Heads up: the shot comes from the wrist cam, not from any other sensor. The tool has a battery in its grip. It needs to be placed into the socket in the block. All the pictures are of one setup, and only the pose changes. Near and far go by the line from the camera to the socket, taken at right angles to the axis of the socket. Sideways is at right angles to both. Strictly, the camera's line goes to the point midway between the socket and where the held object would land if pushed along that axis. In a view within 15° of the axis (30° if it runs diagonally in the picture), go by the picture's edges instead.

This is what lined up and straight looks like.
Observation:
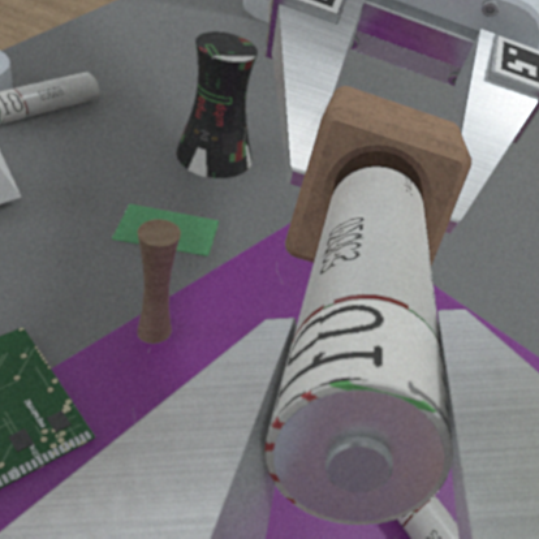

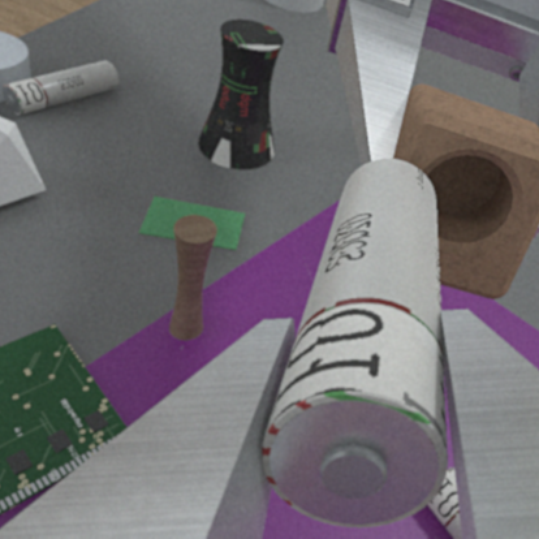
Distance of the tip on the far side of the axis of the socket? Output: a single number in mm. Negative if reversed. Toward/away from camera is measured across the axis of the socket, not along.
-2.8
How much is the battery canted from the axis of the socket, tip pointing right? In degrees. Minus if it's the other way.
+3
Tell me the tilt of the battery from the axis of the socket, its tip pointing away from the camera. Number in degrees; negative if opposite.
-1
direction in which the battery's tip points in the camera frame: [0.00, -0.43, 0.90]
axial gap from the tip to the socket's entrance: 0.6 mm

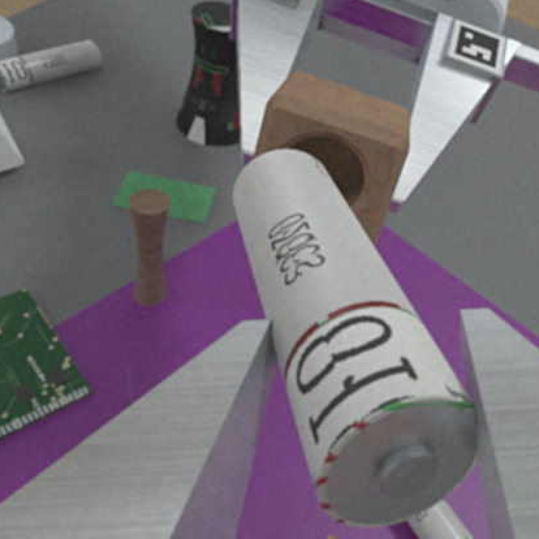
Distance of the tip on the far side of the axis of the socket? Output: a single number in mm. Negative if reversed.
-3.2
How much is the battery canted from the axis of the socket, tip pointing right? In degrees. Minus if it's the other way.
-21
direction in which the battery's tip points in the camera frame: [-0.38, -0.47, 0.80]
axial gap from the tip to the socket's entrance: 20.4 mm

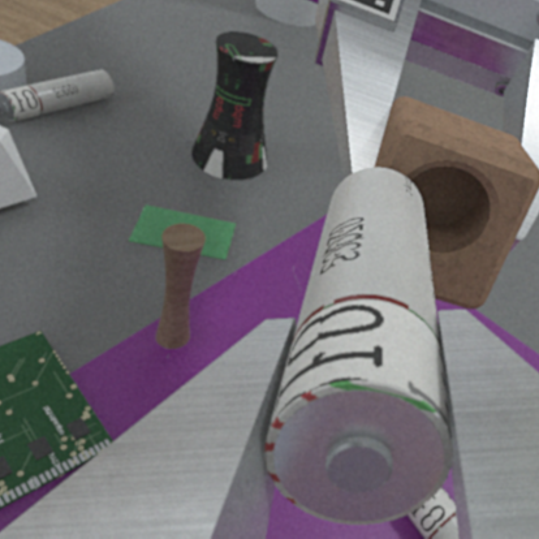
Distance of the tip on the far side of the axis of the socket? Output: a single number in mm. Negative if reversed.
-2.3
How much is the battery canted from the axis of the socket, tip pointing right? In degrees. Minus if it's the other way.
0
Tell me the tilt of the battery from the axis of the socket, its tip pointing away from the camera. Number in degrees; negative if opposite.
0
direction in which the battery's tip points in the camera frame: [-0.04, -0.39, 0.92]
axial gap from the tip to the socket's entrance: 1.7 mm

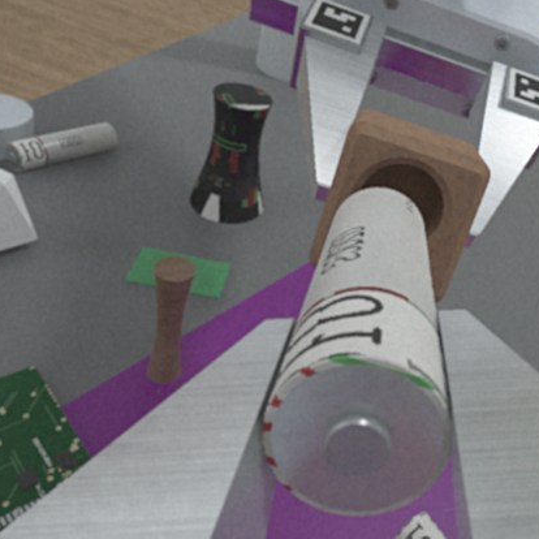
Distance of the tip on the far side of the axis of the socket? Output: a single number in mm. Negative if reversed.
+1.9
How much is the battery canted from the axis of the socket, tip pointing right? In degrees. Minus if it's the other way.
0
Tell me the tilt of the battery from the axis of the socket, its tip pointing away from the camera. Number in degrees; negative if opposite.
0
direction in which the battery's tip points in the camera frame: [-0.04, -0.30, 0.95]
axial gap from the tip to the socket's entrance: 11.0 mm

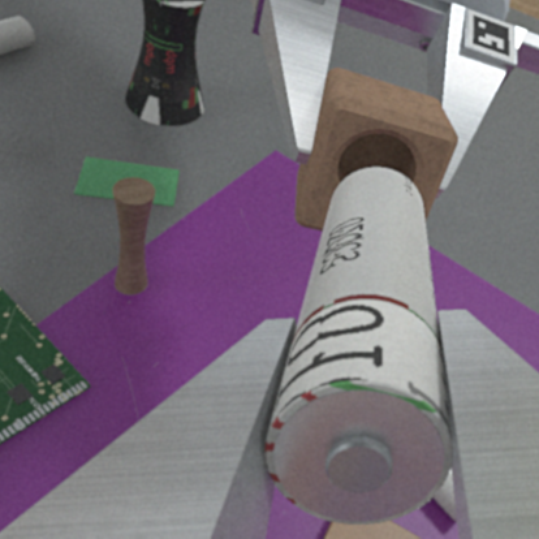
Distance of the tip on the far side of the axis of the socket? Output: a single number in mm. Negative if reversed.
-4.7
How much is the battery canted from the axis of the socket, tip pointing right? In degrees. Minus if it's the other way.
+5
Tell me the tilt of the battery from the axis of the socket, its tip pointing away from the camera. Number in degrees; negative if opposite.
+8
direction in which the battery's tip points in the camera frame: [-0.04, -0.39, 0.92]
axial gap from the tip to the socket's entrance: 26.3 mm

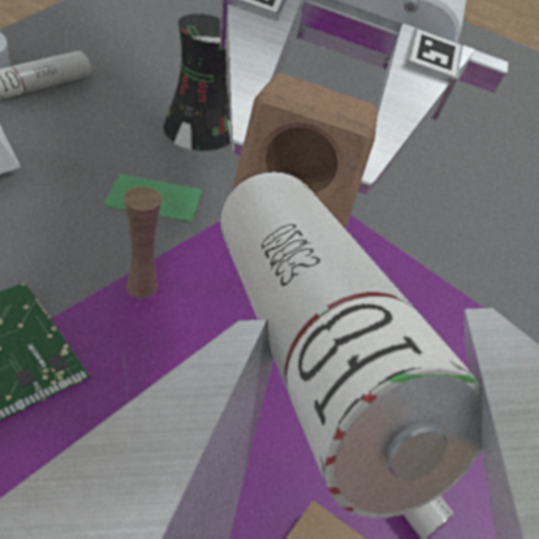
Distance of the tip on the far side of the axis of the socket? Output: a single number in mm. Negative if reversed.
-5.6
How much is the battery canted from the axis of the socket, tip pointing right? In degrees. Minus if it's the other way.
-20
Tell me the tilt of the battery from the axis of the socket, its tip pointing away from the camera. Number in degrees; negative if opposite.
+12
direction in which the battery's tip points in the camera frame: [-0.43, -0.36, 0.83]
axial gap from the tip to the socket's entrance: 46.0 mm

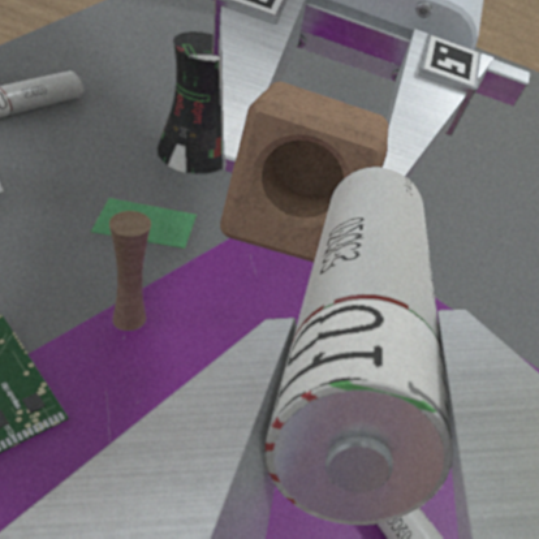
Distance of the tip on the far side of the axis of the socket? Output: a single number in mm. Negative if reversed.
-6.1
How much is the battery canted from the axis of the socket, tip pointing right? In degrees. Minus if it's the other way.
0
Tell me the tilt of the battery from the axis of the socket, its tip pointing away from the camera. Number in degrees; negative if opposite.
0
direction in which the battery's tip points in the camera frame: [-0.04, -0.39, 0.92]
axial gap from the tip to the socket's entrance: 21.3 mm
